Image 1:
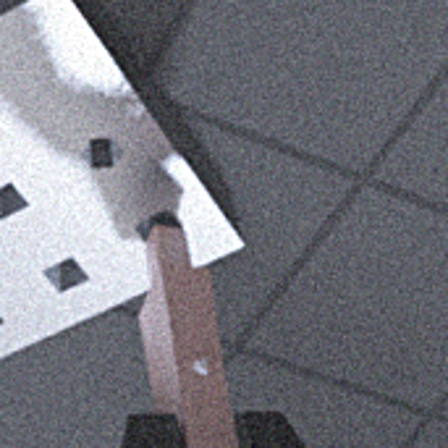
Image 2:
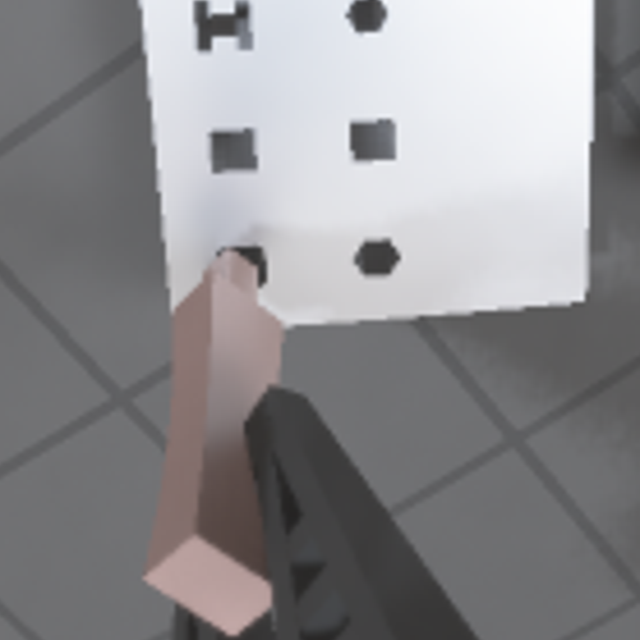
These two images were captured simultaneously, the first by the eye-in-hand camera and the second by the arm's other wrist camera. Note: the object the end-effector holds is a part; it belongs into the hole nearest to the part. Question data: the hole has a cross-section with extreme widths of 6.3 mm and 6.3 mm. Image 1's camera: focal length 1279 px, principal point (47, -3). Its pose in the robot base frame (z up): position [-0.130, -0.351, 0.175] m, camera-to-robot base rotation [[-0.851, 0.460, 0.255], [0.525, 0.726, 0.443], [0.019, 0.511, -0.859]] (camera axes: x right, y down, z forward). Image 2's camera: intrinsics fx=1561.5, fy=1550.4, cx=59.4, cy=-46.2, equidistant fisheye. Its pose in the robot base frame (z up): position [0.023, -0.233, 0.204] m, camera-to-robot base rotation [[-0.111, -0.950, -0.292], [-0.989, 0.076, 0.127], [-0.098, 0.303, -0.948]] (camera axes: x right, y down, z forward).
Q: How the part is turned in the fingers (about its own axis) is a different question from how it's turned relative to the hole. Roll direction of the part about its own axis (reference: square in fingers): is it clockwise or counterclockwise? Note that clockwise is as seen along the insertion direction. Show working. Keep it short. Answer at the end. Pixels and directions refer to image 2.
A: Across its leading end, its midline runs from (217, 259) to (244, 279)
Square in the fingers, that would run from (215, 261) to (246, 276)
So it's rolled about 12° clockwise
=> Clockwise
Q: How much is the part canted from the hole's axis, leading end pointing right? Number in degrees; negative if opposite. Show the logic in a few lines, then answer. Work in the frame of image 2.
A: Leading end at (230, 269)
50 mm back along its center line: (219, 501)
If it were straight, that would be at (229, 500)
The difference has a component of 10.5 px left
At about 9.69 px/mm, that's 10.5 / 9.69 = 1.1 mm
Its tail end leans asin(1.1 / 50) = 1° that way, so its leading end points right
=> 1
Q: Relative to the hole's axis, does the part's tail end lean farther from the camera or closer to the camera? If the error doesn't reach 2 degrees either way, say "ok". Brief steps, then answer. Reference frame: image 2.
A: Leading end at (230, 269)
50 mm back along its center line: (219, 501)
If it were straight, that would be at (229, 500)
The difference has a component of 0.6 px farther from the camera
At about 7.46 px/mm, that's 0.6 / 7.46 = 0.1 mm
Its tail end leans asin(0.1 / 50) = 0° that way
=> ok
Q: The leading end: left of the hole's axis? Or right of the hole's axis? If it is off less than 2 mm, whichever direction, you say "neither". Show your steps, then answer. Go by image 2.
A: Leading end at (230, 269), hole at (241, 267)
Gap along the axis ≈ 0.2 mm
Pushed straight in, it lands at (230, 268)
Its miss has a component of 10.9 px left
Scale that way ≈ 7.62 px/mm
Offset = 10.9 / 7.62 = 1.4 mm
=> neither
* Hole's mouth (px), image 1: (160, 230)
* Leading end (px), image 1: (165, 237)
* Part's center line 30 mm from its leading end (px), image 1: (189, 389)
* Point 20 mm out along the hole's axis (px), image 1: (173, 324)
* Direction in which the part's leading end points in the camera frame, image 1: [-0.03, -0.53, 0.85]
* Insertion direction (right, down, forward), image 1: [-0.02, -0.51, 0.86]
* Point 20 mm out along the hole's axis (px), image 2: (242, 347)
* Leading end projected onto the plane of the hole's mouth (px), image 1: (164, 236)
